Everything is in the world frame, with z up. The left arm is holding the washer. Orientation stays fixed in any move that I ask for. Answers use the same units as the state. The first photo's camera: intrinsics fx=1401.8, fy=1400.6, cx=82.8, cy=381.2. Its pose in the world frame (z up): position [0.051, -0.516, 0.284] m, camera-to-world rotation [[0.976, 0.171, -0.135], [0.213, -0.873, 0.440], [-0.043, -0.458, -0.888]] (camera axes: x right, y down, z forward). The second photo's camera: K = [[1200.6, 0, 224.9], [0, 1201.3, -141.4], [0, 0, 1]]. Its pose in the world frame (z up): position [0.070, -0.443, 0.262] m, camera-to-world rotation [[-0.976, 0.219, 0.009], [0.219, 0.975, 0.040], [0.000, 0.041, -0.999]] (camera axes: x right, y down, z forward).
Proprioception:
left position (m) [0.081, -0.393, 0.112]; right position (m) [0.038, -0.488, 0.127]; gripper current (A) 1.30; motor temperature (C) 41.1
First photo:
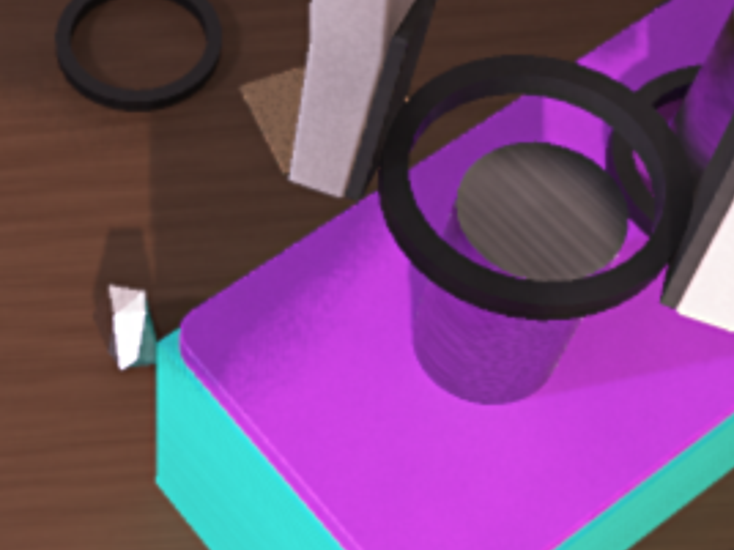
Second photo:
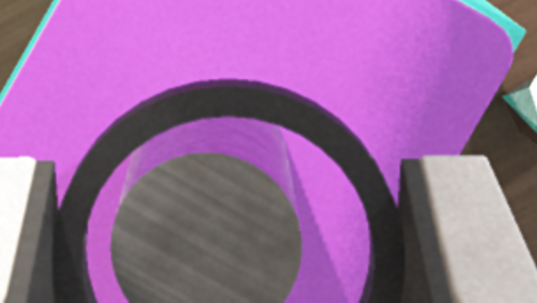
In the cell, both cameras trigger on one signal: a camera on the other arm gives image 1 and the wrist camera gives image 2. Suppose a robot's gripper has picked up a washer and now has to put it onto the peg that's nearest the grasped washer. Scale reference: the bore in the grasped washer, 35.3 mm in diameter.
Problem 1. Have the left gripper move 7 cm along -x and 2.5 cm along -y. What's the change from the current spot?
[-0.070, -0.025, 0.000]
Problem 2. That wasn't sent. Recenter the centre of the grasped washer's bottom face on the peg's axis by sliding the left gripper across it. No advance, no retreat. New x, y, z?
[0.084, -0.392, 0.112]
